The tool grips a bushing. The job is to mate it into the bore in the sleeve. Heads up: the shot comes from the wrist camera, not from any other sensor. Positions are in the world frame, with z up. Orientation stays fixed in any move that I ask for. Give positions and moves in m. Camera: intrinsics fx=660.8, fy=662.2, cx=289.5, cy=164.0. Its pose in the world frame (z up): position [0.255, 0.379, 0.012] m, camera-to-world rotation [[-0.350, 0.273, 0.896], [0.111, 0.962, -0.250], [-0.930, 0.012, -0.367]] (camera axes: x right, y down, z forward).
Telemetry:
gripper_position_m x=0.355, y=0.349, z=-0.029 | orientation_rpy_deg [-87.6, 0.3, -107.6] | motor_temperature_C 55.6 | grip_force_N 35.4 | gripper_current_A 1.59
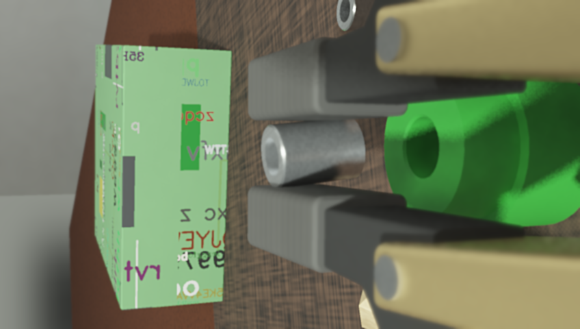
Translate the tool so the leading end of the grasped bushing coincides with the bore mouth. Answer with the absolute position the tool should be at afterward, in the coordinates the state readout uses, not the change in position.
x=0.355, y=0.349, z=-0.043
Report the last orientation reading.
[-87.6, 0.3, -107.6]
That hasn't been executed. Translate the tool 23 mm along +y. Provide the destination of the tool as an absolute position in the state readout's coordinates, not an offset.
x=0.355, y=0.372, z=-0.029
